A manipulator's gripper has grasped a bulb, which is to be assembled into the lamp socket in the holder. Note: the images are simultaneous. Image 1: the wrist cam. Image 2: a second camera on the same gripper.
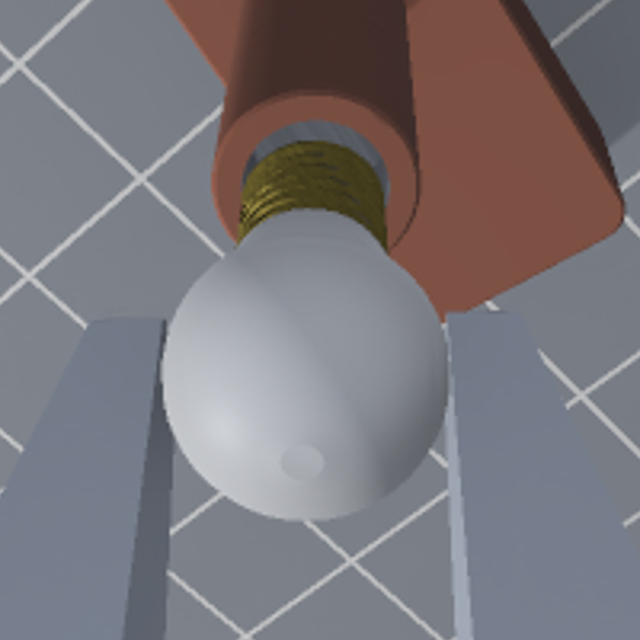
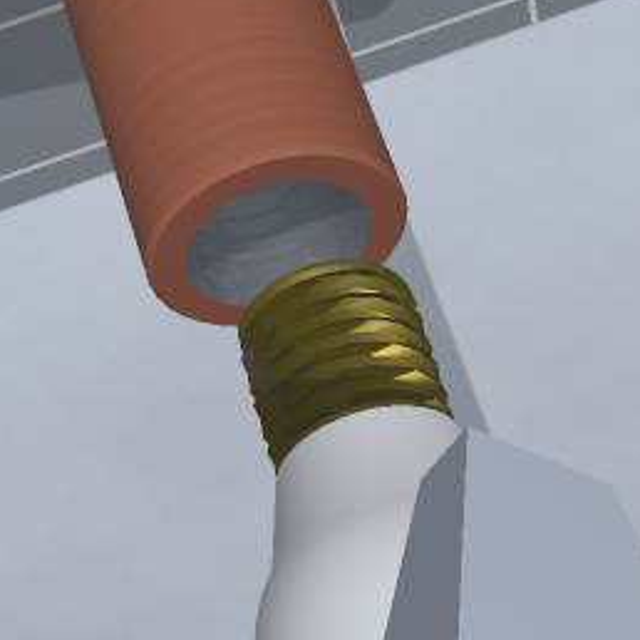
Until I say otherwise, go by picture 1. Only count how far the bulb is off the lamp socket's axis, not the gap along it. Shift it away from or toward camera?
Away
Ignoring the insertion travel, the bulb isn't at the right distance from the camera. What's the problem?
It's too close to the camera.
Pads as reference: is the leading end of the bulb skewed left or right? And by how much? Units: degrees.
0°
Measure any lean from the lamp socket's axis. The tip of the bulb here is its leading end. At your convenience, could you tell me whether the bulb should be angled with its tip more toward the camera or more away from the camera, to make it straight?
Away
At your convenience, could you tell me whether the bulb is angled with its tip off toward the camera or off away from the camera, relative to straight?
Toward
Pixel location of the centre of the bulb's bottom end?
(313, 201)
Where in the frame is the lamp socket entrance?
(315, 188)
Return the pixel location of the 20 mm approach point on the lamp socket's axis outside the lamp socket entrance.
(311, 304)
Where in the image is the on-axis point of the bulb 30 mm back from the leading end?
(304, 419)
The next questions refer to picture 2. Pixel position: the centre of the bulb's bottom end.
(324, 315)
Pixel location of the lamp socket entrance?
(279, 245)
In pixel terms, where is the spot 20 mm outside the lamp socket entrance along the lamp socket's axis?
(366, 495)
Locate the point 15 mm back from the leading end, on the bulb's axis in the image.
(382, 504)
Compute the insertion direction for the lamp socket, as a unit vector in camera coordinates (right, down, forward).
[-0.30, -0.82, 0.49]
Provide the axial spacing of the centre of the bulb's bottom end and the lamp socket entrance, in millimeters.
5.7 mm
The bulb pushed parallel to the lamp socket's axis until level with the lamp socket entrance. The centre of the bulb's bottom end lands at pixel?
(300, 247)
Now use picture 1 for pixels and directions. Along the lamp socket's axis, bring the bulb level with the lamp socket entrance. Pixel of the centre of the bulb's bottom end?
(315, 171)
